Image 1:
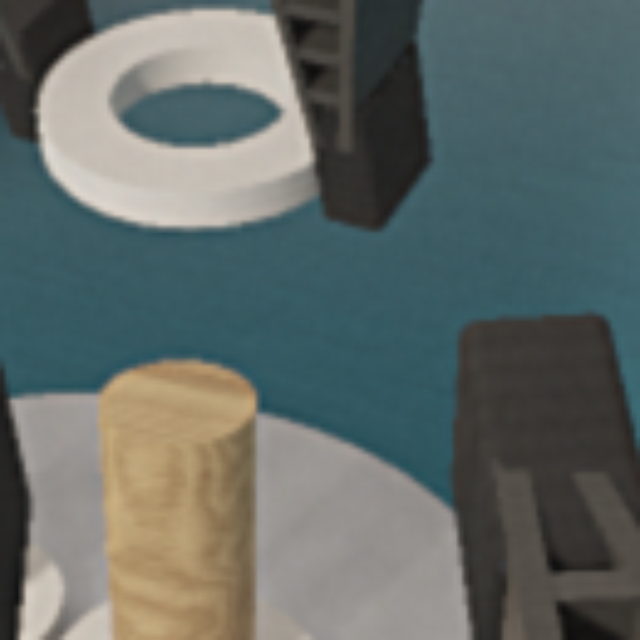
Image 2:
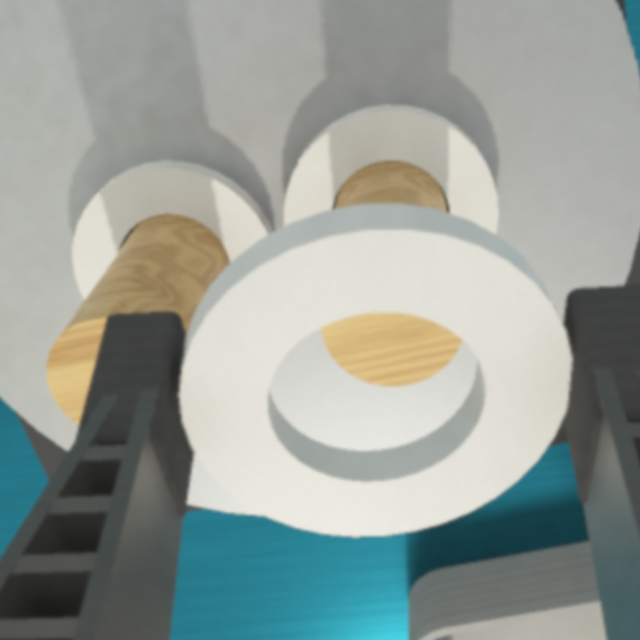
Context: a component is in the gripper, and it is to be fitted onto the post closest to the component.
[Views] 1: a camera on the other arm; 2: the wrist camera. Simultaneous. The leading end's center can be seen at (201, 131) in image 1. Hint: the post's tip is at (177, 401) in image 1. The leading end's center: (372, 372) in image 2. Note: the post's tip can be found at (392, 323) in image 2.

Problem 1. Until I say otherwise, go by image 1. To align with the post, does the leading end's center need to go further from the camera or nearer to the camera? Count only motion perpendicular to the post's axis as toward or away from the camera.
nearer
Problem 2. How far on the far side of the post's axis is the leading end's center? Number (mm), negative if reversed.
11
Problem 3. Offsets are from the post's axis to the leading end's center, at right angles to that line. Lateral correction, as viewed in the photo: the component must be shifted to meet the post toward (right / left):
Left
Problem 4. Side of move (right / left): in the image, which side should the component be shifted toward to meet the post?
Left
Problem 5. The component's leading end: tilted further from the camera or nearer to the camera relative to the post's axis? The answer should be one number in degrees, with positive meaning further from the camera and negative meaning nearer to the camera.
11
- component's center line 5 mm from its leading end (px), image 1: (200, 102)
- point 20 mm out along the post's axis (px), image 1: (174, 285)
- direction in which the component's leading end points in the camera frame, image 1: [0.06, 0.68, 0.73]
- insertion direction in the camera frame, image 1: [0.03, 0.81, 0.59]
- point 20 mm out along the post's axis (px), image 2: (394, 379)
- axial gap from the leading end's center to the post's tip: 39 mm
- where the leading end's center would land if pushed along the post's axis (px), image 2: (374, 259)
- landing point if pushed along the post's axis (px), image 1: (205, 365)
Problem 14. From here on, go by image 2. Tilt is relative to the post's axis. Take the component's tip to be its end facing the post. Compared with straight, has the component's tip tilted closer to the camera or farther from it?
Closer to the camera.
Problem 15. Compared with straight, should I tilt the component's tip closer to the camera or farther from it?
Farther from the camera.
